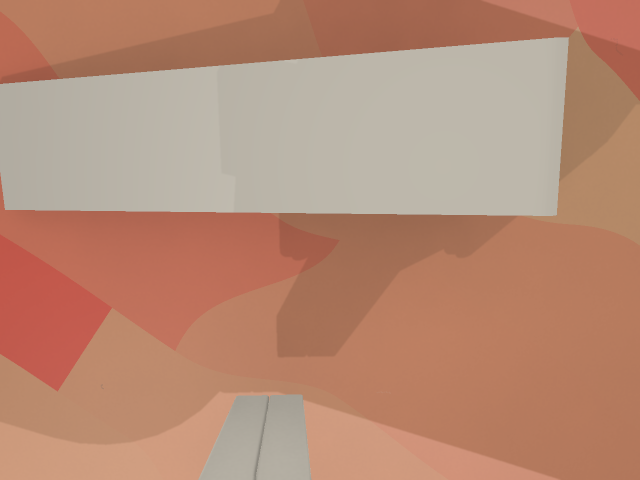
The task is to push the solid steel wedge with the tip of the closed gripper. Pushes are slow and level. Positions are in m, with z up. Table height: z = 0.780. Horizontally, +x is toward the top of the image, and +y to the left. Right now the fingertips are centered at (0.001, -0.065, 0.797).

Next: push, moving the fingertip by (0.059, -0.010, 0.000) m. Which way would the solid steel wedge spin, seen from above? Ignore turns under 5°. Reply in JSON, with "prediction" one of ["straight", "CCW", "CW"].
{"prediction": "straight"}
